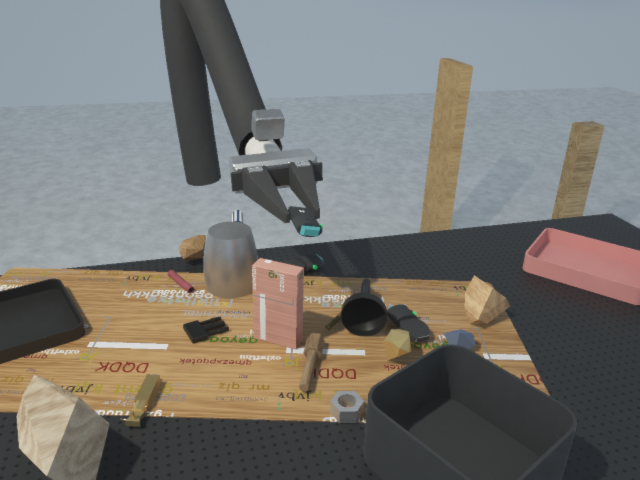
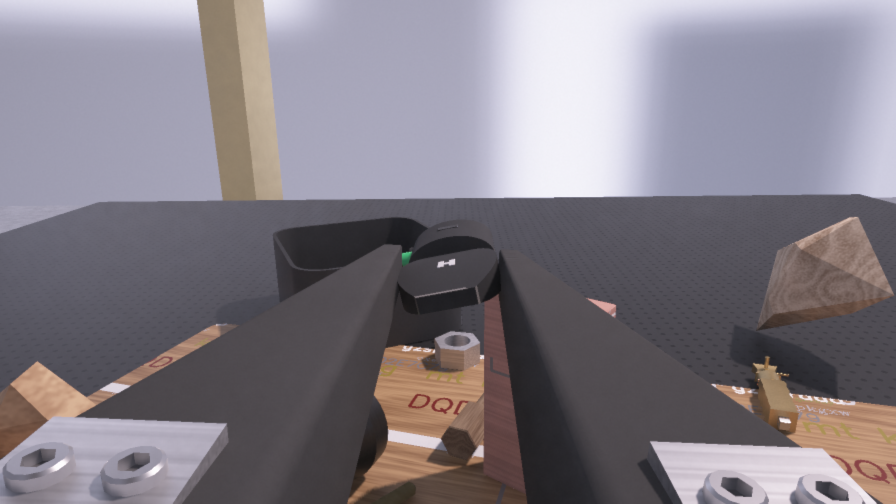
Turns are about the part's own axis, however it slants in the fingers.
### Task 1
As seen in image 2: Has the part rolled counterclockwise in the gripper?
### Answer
Yes
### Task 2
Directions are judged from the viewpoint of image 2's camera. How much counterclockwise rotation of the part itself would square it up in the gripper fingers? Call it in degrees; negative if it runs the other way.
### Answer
-13.9
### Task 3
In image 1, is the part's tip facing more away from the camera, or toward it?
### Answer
Toward
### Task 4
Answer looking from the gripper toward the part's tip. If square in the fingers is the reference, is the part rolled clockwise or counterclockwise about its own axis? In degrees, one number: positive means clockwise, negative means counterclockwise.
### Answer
-13.9
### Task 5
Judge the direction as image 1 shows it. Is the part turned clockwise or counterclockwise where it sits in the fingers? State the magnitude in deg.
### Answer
Clockwise, 13.9°
